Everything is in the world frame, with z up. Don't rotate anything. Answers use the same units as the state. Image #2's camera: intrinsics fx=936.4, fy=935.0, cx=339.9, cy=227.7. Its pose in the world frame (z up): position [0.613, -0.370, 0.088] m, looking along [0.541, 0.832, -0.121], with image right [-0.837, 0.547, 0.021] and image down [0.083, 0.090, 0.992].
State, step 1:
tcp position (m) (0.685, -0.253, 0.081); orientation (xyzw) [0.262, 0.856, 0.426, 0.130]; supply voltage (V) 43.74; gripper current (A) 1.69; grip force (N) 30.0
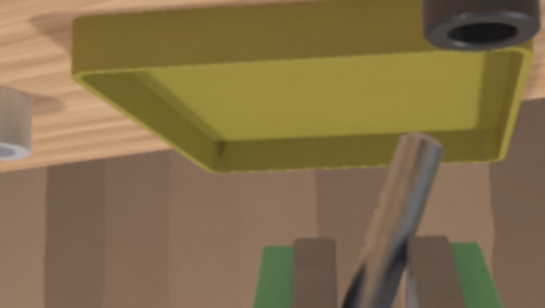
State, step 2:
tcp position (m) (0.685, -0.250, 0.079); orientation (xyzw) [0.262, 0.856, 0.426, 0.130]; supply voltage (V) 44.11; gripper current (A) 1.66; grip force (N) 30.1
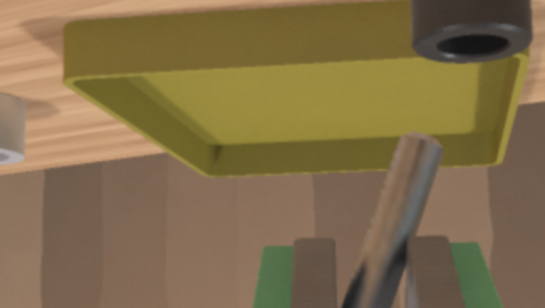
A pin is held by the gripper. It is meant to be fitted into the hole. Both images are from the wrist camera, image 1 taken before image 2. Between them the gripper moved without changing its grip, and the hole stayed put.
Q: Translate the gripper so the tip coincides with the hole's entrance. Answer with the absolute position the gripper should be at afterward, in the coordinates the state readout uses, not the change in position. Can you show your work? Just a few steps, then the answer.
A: Now at (0.685, -0.250, 0.079)
Move by (-0.022, -0.030, -0.002)
x: 0.685 - 0.022 = 0.663
y: -0.250 - 0.030 = -0.280
z: 0.079 - 0.002 = 0.077
So: (0.663, -0.280, 0.077)
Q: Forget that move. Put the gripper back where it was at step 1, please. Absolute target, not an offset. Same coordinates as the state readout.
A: (0.685, -0.253, 0.081)
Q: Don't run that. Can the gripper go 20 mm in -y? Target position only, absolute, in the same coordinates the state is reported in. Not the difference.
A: (0.685, -0.270, 0.079)
